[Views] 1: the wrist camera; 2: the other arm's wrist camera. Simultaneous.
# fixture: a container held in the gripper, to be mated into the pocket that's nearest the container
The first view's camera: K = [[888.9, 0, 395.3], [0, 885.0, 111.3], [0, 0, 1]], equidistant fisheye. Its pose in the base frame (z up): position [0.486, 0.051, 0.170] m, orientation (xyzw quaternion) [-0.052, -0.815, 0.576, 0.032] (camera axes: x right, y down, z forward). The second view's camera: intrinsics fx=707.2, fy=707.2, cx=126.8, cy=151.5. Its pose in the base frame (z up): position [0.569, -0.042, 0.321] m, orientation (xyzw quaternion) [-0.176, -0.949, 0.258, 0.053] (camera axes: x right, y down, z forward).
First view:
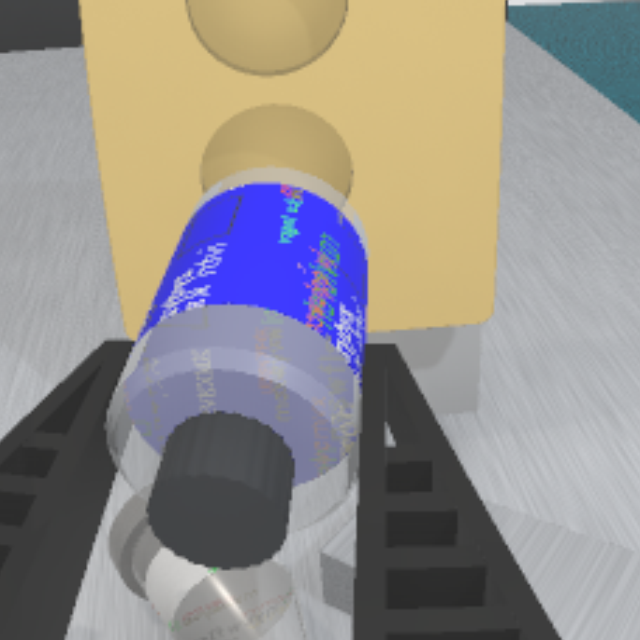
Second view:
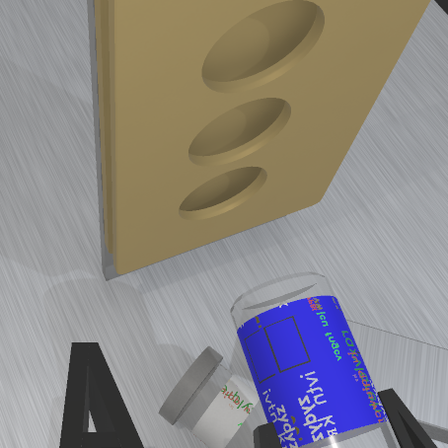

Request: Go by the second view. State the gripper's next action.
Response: Tilt the container's back end 6° right, pivoting on its leading end. Shift the container 1 mm left and 3 mm away from the camera. Then push it straight in.
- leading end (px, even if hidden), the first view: (277, 246)
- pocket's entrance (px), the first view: (276, 176)
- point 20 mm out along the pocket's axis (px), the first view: (276, 213)
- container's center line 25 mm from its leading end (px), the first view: (261, 317)
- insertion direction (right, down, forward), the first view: [-0.12, -0.33, 0.94]
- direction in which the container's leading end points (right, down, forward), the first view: [-0.01, -0.34, 0.94]
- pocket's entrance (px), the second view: (223, 194)
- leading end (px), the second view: (277, 291)
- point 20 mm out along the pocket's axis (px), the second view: (246, 241)
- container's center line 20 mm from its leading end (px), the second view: (299, 348)
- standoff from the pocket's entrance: 41 mm
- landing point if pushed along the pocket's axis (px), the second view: (225, 190)
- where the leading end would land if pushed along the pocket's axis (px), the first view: (277, 162)
